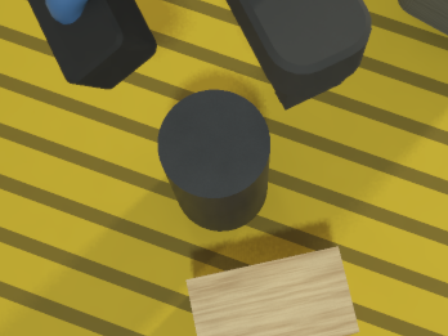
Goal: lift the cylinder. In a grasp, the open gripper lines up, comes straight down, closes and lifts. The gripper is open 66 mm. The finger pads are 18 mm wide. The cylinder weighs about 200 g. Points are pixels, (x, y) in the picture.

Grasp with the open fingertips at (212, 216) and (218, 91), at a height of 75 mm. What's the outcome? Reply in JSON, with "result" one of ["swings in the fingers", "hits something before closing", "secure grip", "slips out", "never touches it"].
{"result": "secure grip"}
